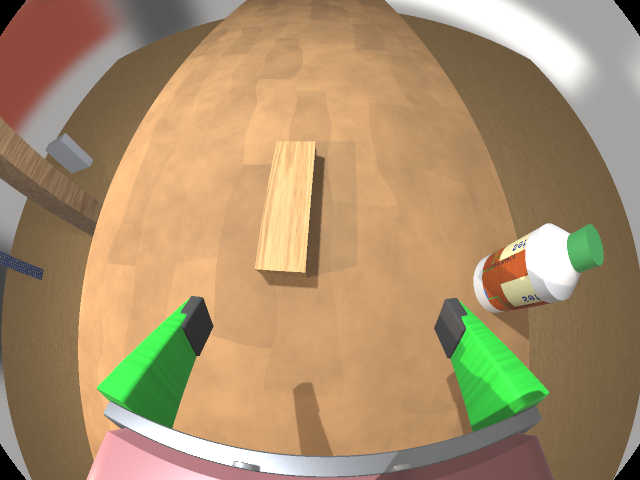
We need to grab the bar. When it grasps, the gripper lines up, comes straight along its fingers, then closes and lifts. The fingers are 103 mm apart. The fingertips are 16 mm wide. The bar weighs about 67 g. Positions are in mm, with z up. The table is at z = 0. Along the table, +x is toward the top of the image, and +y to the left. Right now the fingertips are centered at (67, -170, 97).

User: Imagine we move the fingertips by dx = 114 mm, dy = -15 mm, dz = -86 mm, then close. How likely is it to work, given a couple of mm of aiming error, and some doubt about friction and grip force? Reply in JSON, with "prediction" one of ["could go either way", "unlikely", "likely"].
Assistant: {"prediction": "unlikely"}
